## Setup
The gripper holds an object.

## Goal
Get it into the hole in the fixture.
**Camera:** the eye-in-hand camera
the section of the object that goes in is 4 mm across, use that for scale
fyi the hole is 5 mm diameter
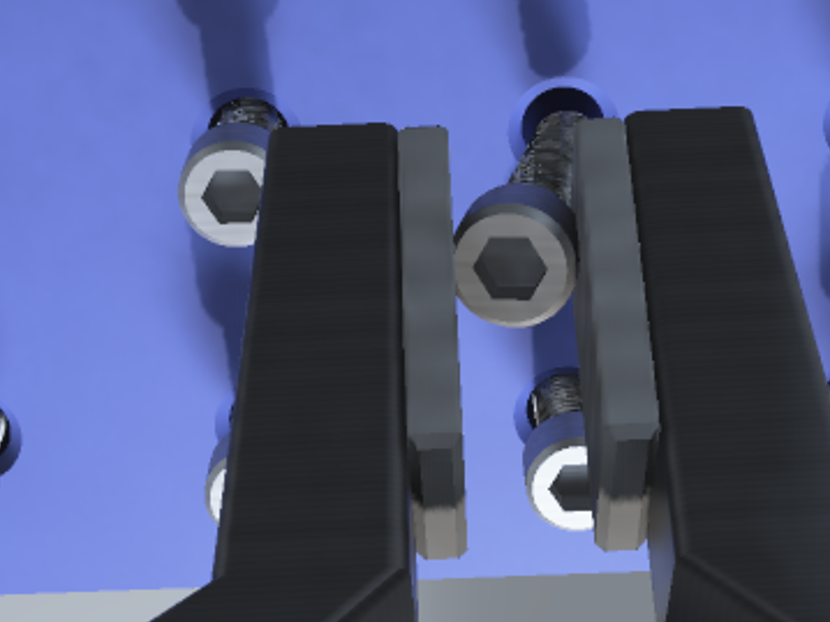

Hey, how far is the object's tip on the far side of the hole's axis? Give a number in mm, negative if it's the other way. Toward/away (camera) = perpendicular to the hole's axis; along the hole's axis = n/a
-0.3

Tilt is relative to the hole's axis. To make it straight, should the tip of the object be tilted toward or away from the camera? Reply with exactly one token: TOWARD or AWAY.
TOWARD

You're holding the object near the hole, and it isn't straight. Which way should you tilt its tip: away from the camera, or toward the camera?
toward

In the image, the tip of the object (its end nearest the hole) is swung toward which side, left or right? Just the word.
right

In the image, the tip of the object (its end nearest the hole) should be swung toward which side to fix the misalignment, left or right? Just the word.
left

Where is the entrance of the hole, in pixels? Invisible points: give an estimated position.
(564, 131)

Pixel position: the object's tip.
(567, 142)

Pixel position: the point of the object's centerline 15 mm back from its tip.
(532, 219)

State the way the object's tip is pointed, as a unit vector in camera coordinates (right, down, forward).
[0.17, -0.30, 0.94]

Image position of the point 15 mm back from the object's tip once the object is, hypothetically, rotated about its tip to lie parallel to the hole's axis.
(589, 236)

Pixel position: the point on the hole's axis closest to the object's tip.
(567, 146)

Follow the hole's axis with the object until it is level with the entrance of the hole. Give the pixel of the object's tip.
(563, 126)
